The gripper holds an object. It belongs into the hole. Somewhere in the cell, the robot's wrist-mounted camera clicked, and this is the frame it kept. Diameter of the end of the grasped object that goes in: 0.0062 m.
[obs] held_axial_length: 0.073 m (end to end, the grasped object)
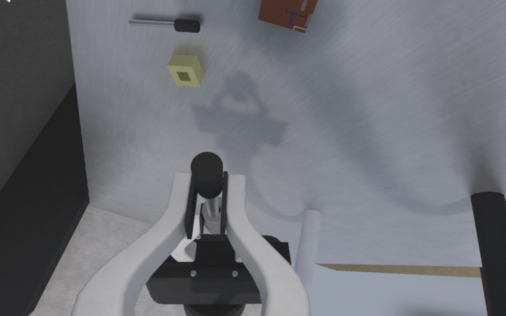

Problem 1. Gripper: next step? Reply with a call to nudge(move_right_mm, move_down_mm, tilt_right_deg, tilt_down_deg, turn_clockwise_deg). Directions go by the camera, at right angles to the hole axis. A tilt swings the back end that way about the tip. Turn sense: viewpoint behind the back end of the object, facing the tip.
nudge(0.2, -7.5, 0, 0, 0)
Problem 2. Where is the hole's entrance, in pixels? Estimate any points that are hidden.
(215, 209)
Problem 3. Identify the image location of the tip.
(213, 212)
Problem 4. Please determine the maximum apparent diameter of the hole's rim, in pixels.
10 px
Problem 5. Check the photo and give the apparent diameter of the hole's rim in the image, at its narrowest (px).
10 px
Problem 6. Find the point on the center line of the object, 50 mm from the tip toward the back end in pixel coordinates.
(209, 186)
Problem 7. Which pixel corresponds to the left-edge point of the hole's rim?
(210, 209)
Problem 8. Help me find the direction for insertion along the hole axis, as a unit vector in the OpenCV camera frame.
[-0.10, 0.40, 0.91]
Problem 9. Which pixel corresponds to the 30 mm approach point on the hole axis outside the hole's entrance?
(214, 197)
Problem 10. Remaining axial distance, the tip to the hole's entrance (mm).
Hard to tell from nearly end-on: about 12 to 32 mm. A look from the side would settle it.
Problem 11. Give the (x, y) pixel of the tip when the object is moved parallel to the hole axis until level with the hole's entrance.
(214, 220)
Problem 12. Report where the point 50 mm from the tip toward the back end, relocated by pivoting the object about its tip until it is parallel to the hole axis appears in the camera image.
(209, 186)
